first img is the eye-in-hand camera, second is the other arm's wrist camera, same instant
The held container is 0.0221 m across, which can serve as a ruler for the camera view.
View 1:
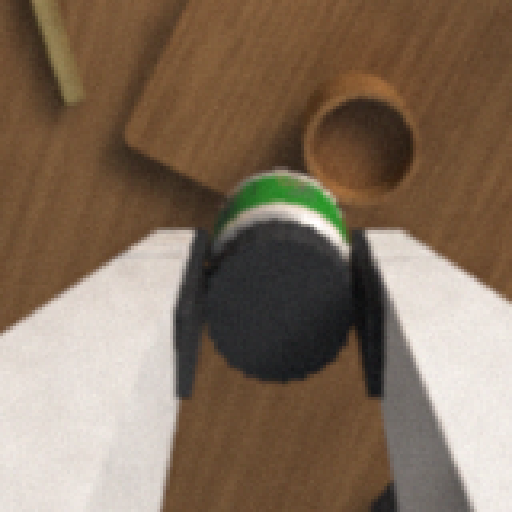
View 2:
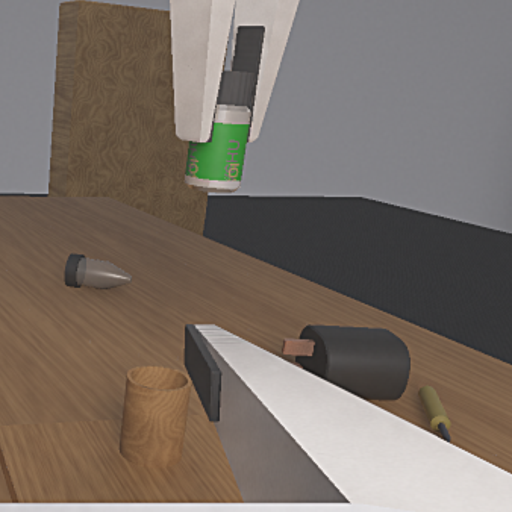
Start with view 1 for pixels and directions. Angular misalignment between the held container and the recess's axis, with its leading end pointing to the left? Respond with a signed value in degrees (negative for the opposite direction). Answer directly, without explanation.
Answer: 0
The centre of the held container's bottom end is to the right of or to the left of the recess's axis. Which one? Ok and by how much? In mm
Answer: 19.2 mm left
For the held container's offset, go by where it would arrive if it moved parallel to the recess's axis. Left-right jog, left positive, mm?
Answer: -19.2 mm
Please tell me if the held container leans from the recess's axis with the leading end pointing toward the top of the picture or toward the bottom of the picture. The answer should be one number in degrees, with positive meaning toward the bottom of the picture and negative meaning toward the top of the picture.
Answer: 0
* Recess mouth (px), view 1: (362, 149)
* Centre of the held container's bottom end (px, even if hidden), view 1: (279, 232)
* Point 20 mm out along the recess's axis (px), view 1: (368, 165)
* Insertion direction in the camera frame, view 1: [0.00, -0.24, 0.97]
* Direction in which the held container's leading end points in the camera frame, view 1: [0.00, -0.24, 0.97]
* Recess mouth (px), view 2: (159, 377)
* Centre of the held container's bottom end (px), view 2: (211, 189)
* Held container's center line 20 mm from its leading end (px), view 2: (218, 137)
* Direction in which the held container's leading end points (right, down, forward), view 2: [-0.08, 0.94, 0.32]
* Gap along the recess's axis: 77.1 mm
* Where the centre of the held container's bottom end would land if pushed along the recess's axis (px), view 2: (187, 367)
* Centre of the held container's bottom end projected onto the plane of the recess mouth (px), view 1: (279, 150)
